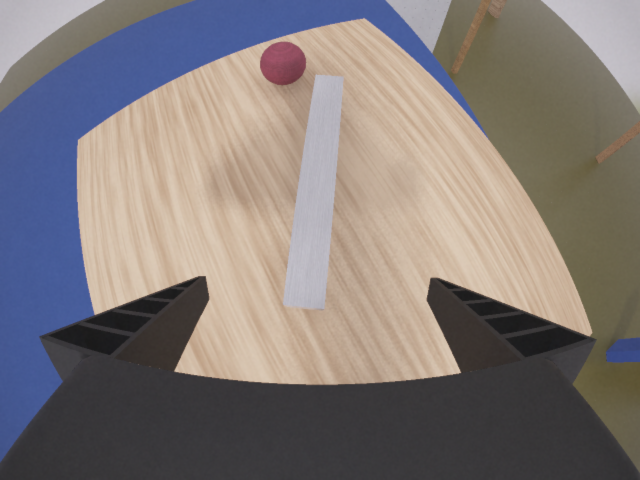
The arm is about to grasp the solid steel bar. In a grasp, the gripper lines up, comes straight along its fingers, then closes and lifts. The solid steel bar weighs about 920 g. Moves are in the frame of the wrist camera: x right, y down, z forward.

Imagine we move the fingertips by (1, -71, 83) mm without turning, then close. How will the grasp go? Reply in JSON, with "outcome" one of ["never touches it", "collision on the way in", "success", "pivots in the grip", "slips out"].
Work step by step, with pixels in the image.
Open fingertips: (254, 173) and (386, 174)
Their height above the table: 14 mm
Way in: clear.
The fingers overlap it by 16 mm from their tips.
Width at the pads: 26 mm
Once gripped, the pads press on it head-on.
Weight: about 920 g
Center of mass: (319, 172)
The pads can hold that.
Answer: {"outcome": "success"}
